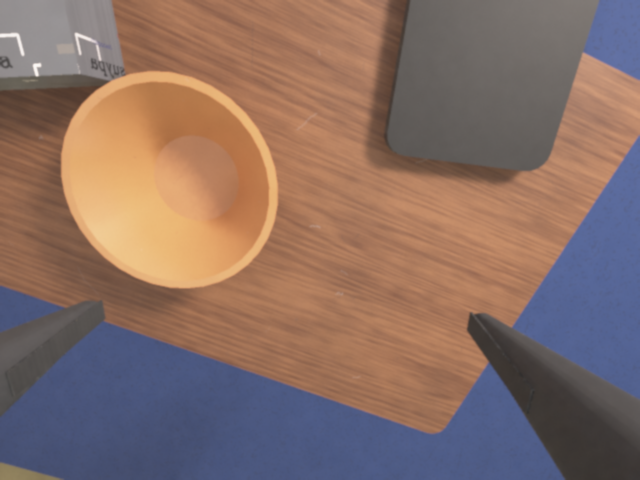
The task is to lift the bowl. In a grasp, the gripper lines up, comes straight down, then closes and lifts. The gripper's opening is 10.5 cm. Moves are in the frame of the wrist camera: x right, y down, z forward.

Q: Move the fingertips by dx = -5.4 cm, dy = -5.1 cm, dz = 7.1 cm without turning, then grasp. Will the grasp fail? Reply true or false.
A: false

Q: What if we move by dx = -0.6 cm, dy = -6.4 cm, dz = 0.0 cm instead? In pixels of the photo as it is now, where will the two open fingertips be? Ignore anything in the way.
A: (83, 89) and (446, 99)
